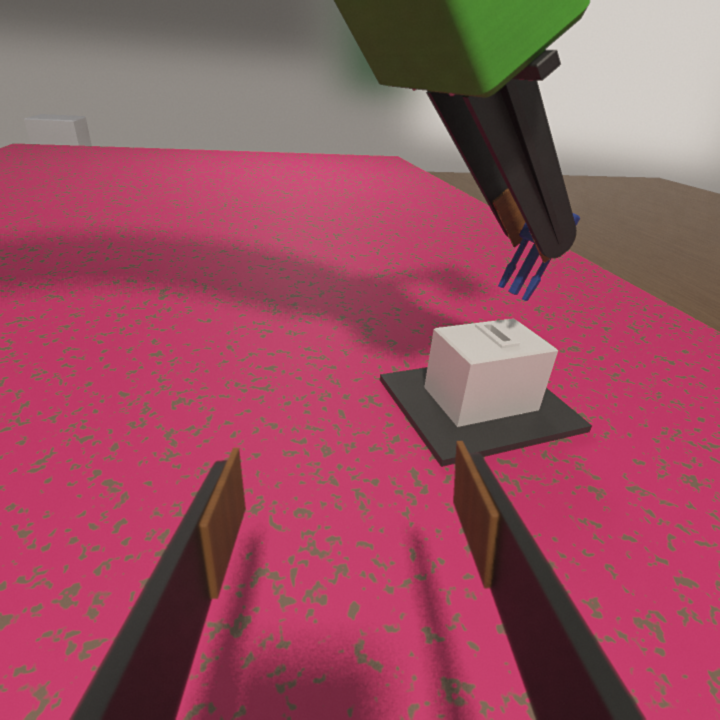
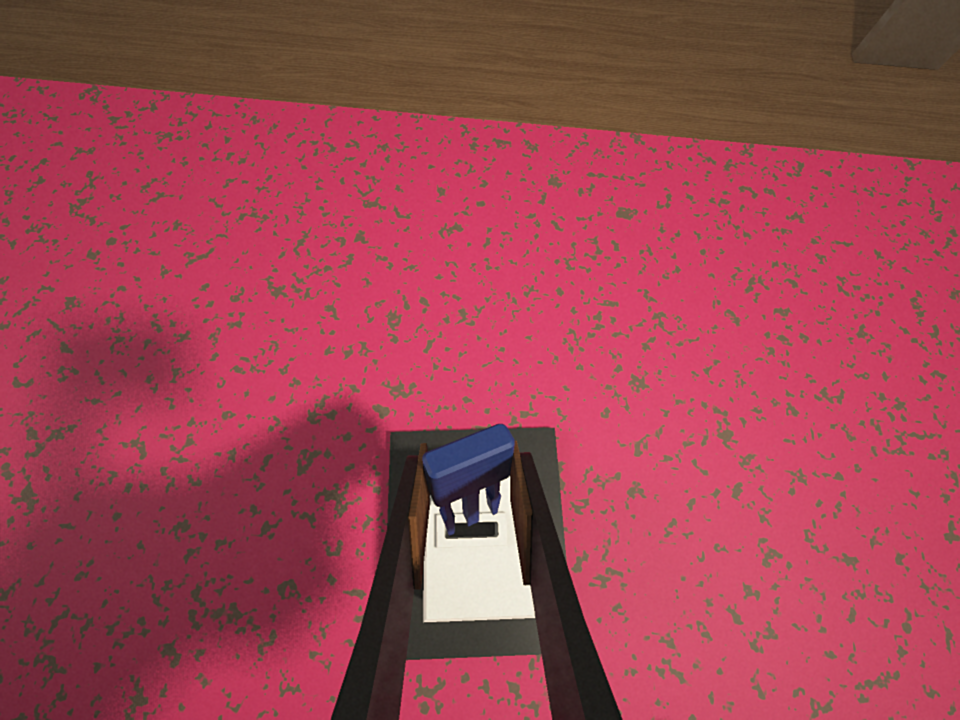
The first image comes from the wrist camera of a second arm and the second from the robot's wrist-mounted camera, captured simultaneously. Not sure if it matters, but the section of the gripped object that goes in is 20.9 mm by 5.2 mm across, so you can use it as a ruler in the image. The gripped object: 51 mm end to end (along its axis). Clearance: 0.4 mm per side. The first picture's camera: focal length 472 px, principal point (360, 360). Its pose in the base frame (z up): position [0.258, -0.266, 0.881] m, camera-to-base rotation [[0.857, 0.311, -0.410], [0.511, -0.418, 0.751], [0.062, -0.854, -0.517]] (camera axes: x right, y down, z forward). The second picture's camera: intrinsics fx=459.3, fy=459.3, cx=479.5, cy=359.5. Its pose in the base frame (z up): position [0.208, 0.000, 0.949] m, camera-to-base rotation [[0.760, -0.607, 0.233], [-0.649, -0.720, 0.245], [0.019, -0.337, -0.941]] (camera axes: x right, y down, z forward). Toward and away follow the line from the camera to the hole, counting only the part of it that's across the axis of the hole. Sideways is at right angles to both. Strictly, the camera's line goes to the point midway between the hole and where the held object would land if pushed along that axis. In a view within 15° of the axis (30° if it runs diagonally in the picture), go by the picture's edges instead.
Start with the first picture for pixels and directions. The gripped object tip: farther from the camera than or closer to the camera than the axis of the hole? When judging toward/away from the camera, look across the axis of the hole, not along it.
farther
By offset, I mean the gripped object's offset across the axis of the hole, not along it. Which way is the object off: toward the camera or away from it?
Away from the camera, 3.0 mm.
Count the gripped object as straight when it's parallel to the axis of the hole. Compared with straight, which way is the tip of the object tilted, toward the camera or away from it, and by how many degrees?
Toward the camera, 13°
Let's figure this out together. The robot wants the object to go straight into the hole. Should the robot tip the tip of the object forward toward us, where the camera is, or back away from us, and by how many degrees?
Back away from us, 13 degrees.
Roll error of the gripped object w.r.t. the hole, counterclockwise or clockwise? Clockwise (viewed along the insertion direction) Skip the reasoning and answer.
counterclockwise
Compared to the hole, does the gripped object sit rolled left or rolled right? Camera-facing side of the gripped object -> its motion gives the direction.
right
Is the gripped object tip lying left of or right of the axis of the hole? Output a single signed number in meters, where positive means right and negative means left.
0.0032
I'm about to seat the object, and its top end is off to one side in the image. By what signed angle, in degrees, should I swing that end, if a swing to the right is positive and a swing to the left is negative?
-14°
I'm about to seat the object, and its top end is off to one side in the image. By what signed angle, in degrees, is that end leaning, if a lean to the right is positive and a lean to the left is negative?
14°
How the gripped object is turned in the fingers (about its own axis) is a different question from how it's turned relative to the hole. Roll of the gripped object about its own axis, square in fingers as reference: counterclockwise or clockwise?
counterclockwise
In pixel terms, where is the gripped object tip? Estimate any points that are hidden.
(512, 293)
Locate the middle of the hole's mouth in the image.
(497, 332)
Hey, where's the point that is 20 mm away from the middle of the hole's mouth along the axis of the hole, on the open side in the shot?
(504, 302)
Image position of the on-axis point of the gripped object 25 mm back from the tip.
(534, 253)
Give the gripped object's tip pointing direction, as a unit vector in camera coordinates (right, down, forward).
[-0.37, 0.85, 0.38]
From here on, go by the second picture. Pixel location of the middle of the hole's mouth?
(471, 530)
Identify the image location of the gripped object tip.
(470, 517)
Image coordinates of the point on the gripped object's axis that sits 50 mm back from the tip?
(469, 450)
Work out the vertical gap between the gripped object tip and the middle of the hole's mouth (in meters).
0.0250 m
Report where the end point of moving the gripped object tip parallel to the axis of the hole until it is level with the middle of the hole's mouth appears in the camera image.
(470, 518)
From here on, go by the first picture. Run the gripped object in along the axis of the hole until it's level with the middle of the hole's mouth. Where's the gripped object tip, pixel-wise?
(503, 331)
